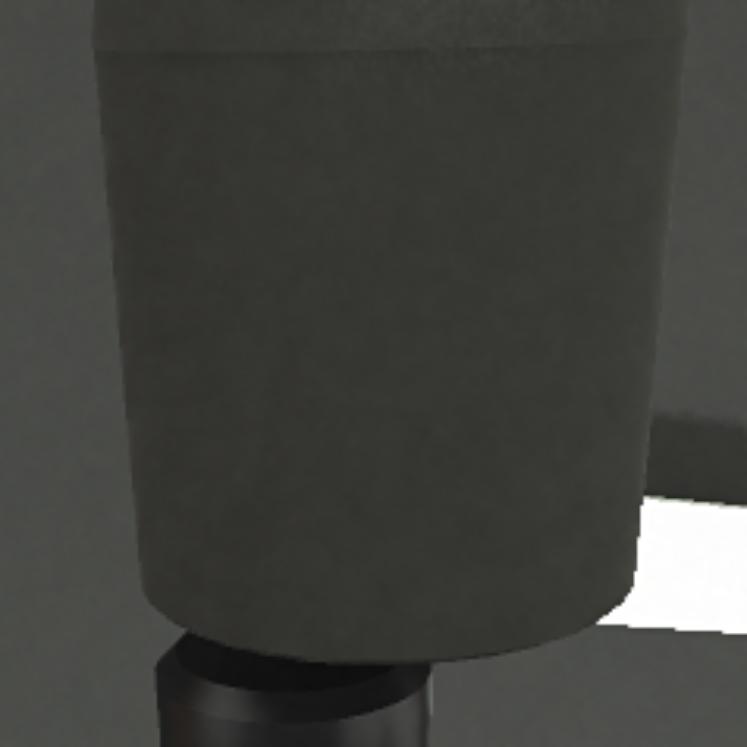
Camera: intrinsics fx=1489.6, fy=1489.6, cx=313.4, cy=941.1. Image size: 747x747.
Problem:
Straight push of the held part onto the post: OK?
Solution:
No. Move the held part 4.5 mm left and 0.6 mm farther from the camera. Then push it straight on.
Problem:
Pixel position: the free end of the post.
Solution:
(292, 645)
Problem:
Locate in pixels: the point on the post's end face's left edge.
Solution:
(175, 647)
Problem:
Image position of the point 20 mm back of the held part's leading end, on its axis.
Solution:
(387, 83)
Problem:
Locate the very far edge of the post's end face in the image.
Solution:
(294, 604)
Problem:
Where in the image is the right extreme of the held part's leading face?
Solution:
(631, 568)
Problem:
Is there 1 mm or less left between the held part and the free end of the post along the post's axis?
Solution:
No
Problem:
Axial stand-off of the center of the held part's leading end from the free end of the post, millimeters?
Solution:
3.7 mm
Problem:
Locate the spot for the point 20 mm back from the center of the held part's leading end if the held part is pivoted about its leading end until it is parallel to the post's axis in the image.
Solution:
(387, 83)
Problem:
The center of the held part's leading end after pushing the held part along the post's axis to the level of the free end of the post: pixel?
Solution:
(385, 647)
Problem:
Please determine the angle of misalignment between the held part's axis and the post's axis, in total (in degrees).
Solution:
0.0°
